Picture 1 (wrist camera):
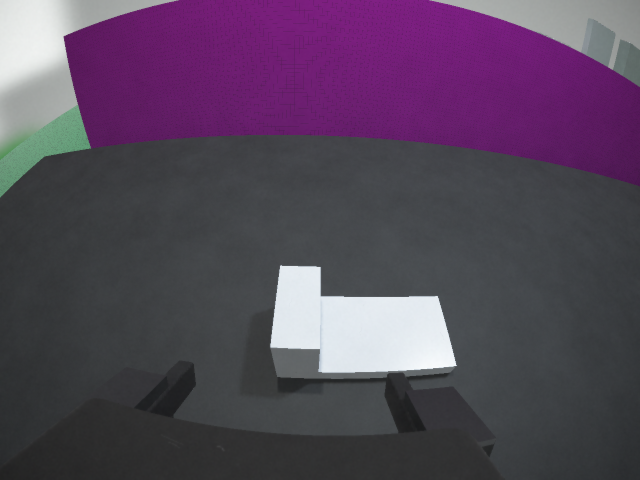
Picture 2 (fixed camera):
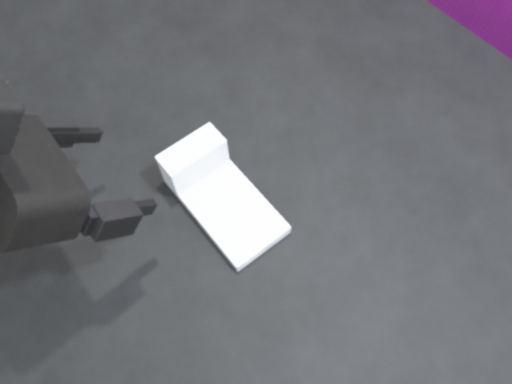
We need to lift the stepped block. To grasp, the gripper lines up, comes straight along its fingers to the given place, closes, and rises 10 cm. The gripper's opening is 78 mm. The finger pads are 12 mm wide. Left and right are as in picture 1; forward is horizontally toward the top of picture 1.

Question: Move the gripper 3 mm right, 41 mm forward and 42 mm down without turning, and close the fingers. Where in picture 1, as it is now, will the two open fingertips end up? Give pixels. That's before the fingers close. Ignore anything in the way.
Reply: (236, 339) and (367, 345)

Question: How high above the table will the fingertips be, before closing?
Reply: 26 mm

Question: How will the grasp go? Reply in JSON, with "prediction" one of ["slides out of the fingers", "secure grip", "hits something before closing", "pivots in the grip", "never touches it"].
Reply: {"prediction": "secure grip"}
